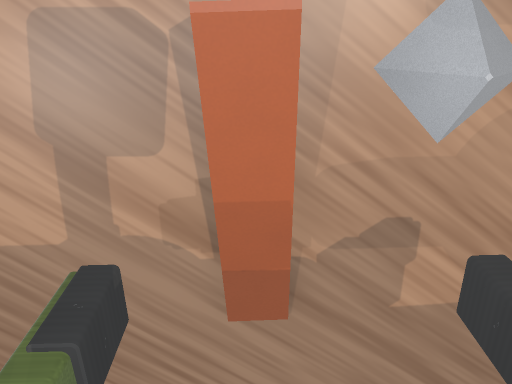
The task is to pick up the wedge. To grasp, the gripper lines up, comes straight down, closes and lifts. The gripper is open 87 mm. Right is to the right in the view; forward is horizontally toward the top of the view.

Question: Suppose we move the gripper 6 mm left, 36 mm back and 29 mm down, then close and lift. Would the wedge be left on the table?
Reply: Yes
